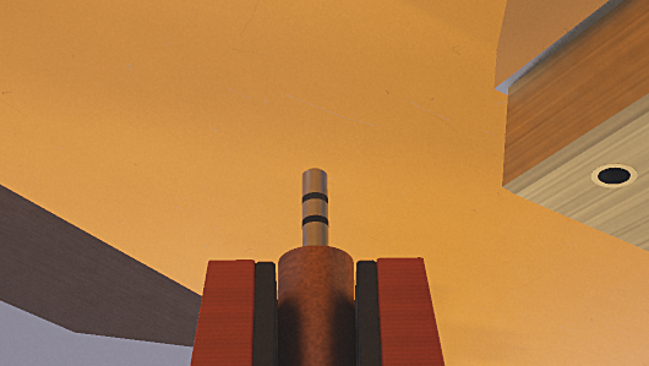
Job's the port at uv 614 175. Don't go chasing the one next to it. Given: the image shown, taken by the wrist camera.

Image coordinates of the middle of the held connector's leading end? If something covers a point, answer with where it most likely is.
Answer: (314, 172)

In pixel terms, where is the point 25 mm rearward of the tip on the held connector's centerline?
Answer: (316, 340)

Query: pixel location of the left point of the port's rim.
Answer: (597, 174)

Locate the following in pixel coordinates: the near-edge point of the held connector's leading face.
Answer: (313, 167)

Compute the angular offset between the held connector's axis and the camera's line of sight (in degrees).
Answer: 57°

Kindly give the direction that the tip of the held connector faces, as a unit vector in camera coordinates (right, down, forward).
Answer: [-0.01, -0.91, 0.41]

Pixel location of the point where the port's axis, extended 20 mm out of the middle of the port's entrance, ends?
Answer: (611, 310)

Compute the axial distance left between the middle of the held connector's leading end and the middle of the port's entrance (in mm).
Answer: 3.8 mm

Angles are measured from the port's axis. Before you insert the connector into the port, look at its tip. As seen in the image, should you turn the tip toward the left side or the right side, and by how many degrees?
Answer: The right side, 8 degrees

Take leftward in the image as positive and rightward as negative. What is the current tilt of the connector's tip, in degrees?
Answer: 8°

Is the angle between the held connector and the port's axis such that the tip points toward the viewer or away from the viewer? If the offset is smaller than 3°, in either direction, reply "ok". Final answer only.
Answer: ok
